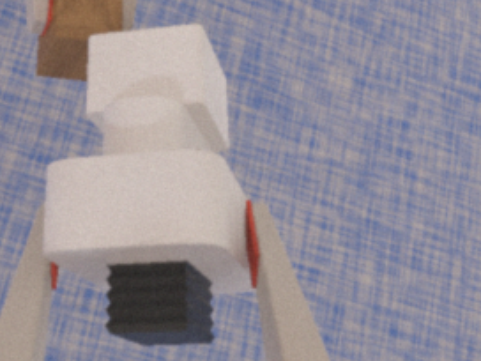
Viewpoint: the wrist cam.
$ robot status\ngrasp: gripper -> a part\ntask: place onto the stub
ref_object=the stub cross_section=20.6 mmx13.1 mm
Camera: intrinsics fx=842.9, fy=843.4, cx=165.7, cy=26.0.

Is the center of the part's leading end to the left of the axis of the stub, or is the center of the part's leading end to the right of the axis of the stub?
right
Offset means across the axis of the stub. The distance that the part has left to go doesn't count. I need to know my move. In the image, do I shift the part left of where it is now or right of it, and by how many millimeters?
Left of it, 17.0 mm
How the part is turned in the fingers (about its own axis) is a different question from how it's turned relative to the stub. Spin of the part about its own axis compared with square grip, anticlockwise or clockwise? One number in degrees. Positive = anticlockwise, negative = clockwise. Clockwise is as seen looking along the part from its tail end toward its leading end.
15
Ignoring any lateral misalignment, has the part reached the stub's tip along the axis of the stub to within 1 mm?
yes
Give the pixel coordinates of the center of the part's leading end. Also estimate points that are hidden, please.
(161, 59)
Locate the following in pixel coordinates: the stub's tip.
(77, 60)
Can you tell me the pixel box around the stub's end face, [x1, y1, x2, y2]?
[35, 36, 122, 82]
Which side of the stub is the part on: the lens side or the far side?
the lens side
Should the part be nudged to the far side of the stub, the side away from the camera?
Yes
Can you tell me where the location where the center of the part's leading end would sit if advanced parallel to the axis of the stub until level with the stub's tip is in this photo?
(161, 58)
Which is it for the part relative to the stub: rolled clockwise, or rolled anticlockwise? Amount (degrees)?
31 degrees anticlockwise
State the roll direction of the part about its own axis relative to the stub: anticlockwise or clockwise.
anticlockwise
